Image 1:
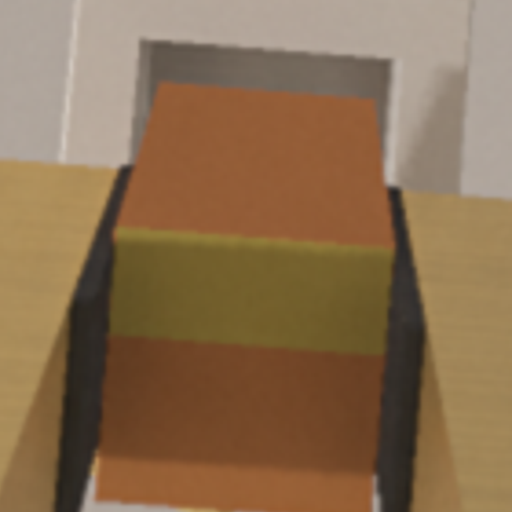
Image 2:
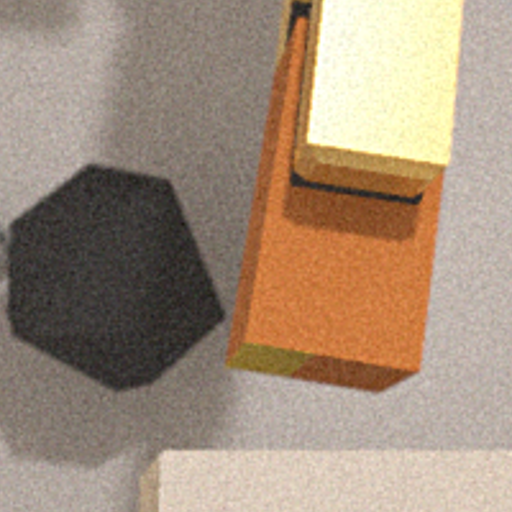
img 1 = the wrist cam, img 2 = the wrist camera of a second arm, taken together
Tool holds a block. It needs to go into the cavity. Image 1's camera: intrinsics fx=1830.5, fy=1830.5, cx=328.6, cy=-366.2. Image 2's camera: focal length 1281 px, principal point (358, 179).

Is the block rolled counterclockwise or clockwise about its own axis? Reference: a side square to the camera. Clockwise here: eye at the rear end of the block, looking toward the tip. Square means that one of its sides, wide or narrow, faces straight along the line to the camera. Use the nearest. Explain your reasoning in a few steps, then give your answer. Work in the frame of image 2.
Across its tip, its midline runs from (234, 355) to (398, 383)
Square to the camera, that would run from (233, 357) to (401, 382)
So it's rolled about 9° counterclockwise
Answer: Counterclockwise
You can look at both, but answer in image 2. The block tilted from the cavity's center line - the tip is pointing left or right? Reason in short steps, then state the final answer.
Tip at (317, 369)
20 mm back along its center line: (340, 213)
If it were straight, that would be at (316, 210)
The difference has a component of 24.0 px right
At about 7.96 px/mm, that's 24.0 / 7.96 = 3.0 mm
Its rear end leans asin(3.0 / 20) = 9° that way, so its tip points left
Answer: Left
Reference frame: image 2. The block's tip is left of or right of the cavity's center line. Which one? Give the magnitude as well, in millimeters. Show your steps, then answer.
Tip at (317, 369), cavity at (322, 464)
Gap along the axis ≈ 11.1 mm
Pushed straight in, it lands at (318, 464)
Its miss has a component of 4.7 px left
Scale that way ≈ 8.43 px/mm
Offset = 4.7 / 8.43 = 0.6 mm
Answer: Left, 0.6 mm
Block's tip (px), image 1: (258, 196)
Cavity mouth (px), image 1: (259, 184)
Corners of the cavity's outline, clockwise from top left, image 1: (139, 38), (402, 59), (382, 333), (114, 312)
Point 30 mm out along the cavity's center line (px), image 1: (255, 240)
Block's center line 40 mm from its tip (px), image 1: (244, 372)
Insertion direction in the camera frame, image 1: [-0.02, 0.14, 0.99]
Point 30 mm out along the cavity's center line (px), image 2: (320, 219)
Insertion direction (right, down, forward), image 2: [0.02, 0.96, -0.28]
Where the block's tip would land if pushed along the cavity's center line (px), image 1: (259, 178)
